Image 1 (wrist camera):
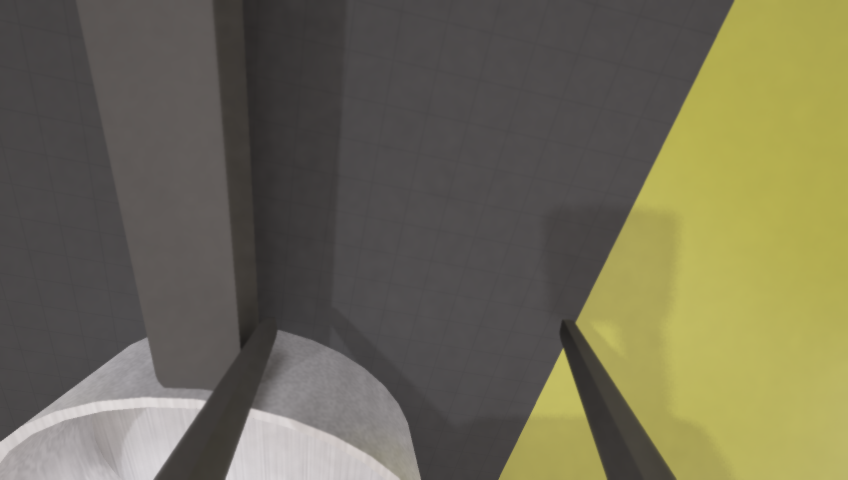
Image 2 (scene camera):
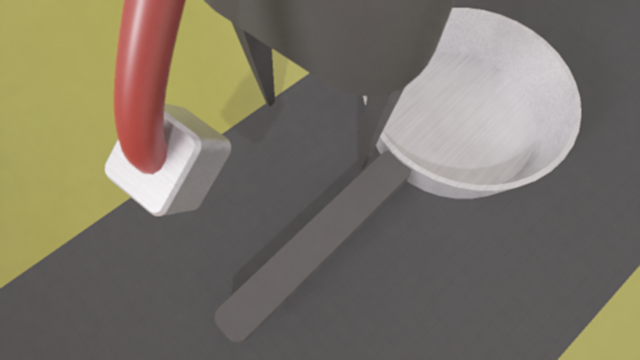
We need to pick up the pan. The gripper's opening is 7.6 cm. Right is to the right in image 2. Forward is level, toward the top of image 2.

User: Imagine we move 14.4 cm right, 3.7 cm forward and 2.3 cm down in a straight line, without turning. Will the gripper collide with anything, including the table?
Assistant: Yes
